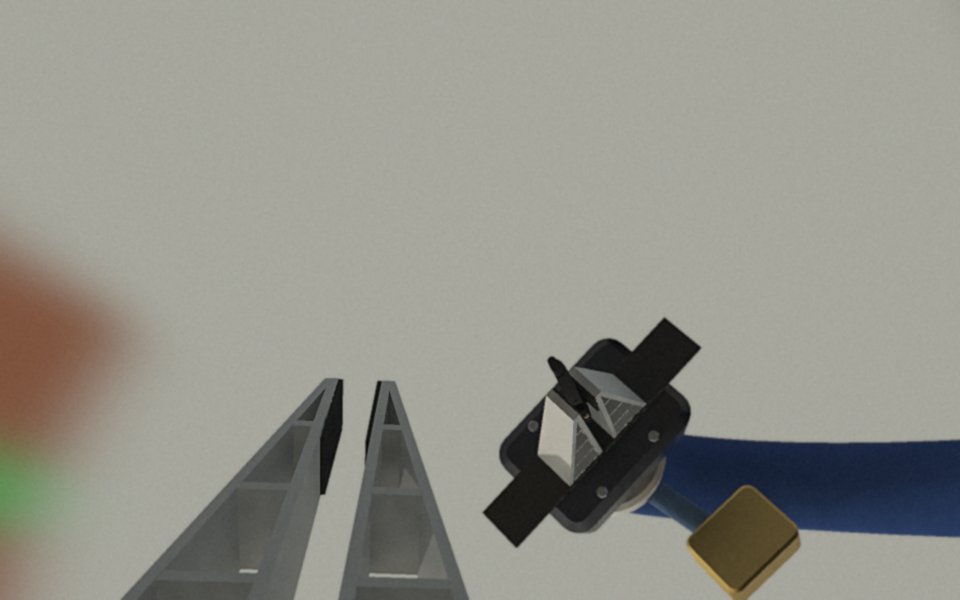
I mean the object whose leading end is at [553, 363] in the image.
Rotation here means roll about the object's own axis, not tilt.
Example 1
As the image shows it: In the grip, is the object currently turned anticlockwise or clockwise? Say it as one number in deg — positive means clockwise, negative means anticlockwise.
23
